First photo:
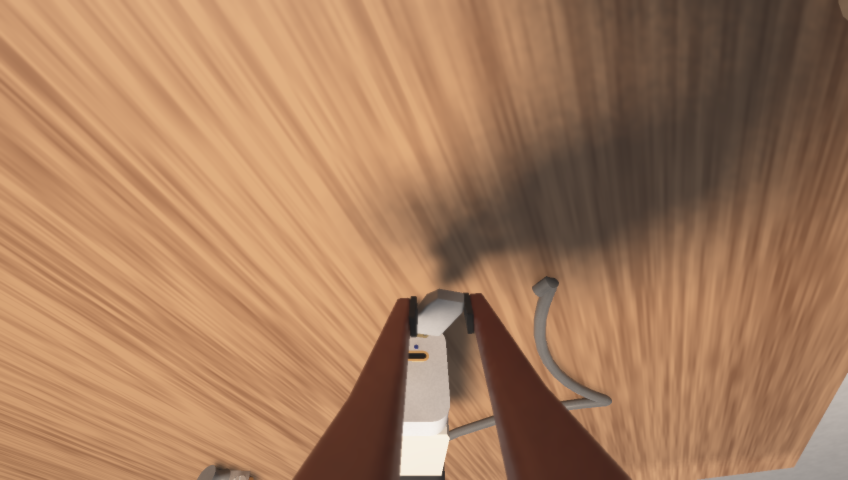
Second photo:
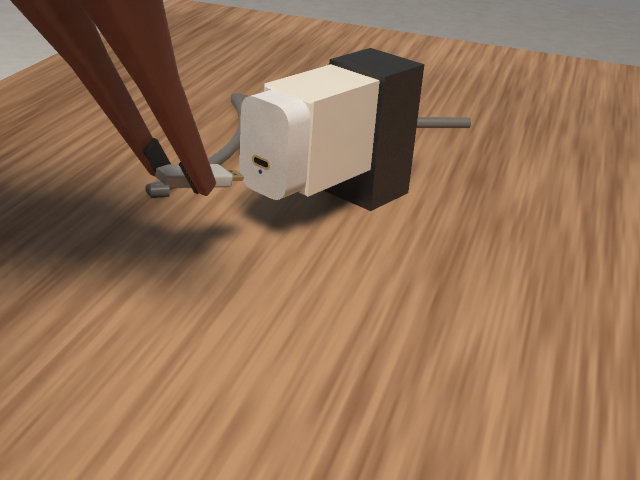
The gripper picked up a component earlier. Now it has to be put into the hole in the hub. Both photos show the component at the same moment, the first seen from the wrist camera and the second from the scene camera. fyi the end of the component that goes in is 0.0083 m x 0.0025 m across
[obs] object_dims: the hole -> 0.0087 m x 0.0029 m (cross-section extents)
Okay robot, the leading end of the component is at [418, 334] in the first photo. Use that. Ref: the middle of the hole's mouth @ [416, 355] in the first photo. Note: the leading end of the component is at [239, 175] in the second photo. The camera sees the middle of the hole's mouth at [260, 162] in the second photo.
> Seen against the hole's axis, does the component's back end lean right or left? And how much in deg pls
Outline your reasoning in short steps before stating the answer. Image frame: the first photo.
Leading end at [418, 334]
30 mm back along its center line: [444, 303]
If it were straight, that would be at [421, 288]
The difference has a component of 23.7 px right
At about 2.76 px/mm, that's 23.7 / 2.76 = 8.6 mm
Its back end leans asin(8.6 / 30) = 17° that way, so its leading end points left
Final answer: right, 17°
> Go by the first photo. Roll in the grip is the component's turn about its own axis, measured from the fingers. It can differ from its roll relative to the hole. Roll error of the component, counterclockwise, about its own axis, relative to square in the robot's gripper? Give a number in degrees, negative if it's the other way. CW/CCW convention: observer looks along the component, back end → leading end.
-3
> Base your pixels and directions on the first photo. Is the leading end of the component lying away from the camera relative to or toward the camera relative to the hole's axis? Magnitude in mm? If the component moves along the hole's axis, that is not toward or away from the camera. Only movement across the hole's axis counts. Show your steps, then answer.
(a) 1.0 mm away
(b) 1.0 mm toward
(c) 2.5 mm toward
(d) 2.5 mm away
The first photo: leading end at [418, 334], hole at [416, 355]
The second photo: leading end at [239, 175], hole at [260, 162]
Let g be the gap along the axis, d the offset away from the first photo's camera, and s the offset to the right in the first photo
s ≈ 0.1 mm
In the first photo it looks 8.6 mm out along the axis: 0.51 g + 0.86 d = 8.6
In the second photo it looks 10.5 mm out along the axis: 0.75 g + 0.4 d + 0.53 s = 10.5
Solving: g = 12.6 mm, d = 2.5 mm
Final answer: d
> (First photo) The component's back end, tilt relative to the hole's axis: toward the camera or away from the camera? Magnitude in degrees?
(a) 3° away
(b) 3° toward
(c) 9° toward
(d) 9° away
c
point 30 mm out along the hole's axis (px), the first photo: [419, 314]
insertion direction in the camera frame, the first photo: [-0.04, 0.71, 0.70]
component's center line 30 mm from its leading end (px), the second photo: [174, 176]
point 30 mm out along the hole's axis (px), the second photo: [209, 181]
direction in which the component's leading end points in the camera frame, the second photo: [0.82, -0.05, 0.58]
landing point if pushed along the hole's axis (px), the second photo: [260, 167]
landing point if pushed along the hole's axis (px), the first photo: [417, 350]
